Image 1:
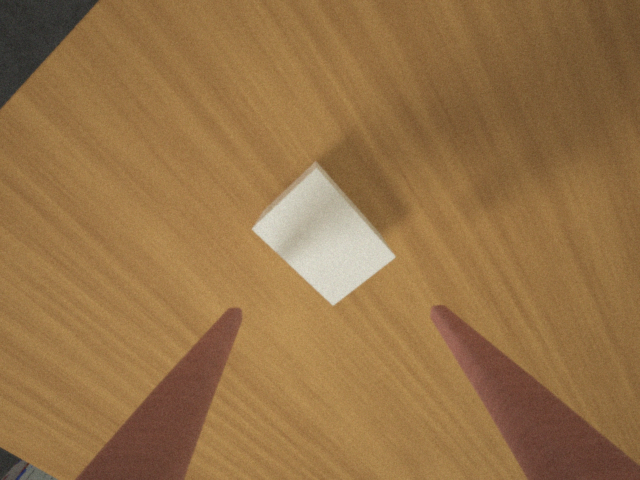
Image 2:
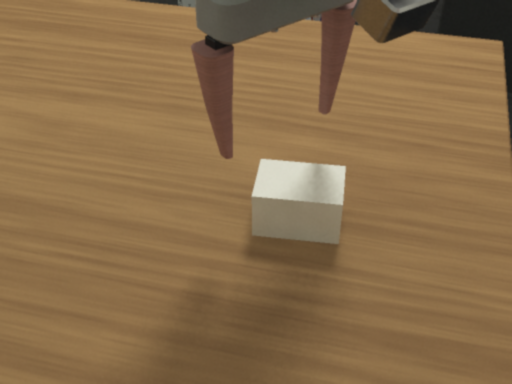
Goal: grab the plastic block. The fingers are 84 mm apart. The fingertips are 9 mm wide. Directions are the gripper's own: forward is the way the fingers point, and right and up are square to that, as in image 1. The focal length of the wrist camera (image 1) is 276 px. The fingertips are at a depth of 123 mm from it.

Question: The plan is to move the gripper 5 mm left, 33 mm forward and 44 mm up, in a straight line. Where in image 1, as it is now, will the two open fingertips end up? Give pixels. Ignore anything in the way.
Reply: [239, 199] and [406, 199]

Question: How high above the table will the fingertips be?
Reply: 35 mm

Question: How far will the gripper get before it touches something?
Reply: All the way

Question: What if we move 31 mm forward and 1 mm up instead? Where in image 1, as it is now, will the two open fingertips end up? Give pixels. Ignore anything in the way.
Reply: [255, 278] and [408, 277]

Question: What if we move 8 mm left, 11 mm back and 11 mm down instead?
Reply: [219, 353] and [419, 350]

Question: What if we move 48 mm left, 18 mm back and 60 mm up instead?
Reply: [46, 185] and [325, 184]

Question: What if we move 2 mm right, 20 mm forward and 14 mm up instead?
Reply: [252, 265] and [422, 263]

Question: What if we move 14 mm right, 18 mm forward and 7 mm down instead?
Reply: [278, 304] and [440, 302]

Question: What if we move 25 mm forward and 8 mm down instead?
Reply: [255, 297] and [410, 295]
